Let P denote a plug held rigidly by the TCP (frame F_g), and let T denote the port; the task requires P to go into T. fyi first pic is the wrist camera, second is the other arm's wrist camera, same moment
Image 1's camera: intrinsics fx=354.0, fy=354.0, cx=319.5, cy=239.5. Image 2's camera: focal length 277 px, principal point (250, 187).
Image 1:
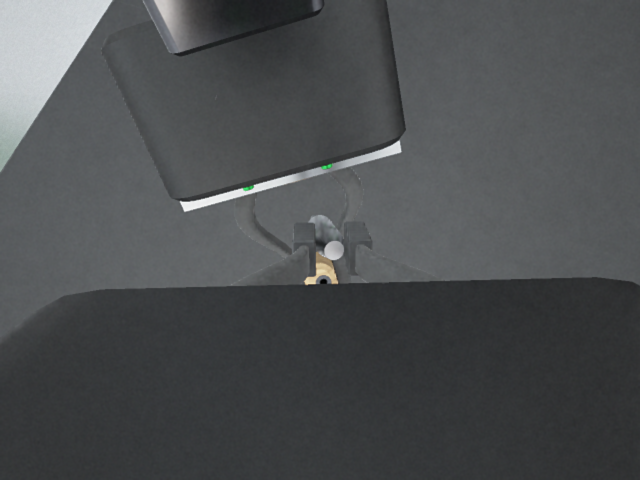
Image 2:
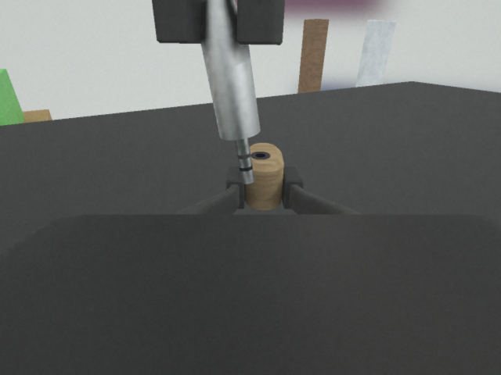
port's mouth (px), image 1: (323, 282)
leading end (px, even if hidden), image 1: (314, 218)
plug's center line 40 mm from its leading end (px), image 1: (333, 248)
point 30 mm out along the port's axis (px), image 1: (325, 313)
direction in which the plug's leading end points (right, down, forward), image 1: [-0.17, -0.31, 0.94]
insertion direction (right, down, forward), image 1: [-0.02, -0.30, 0.95]
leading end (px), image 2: (248, 182)
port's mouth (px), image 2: (260, 155)
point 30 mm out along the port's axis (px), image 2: (262, 73)
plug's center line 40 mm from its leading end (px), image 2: (219, 10)
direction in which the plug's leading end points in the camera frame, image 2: [0.15, 0.87, 0.47]
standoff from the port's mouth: 7.3 mm
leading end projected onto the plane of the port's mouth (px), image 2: (248, 204)
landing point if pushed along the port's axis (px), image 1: (313, 214)

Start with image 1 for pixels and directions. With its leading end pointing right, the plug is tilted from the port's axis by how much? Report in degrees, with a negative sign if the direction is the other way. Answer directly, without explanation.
-9

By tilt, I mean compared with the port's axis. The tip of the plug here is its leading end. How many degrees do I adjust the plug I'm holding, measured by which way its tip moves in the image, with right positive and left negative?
9°

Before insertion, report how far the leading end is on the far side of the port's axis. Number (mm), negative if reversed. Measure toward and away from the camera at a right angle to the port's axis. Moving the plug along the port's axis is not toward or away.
-33.9

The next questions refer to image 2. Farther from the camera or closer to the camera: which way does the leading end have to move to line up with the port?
farther

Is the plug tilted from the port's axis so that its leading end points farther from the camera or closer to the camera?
closer

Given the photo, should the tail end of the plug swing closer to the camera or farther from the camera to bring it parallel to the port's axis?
closer
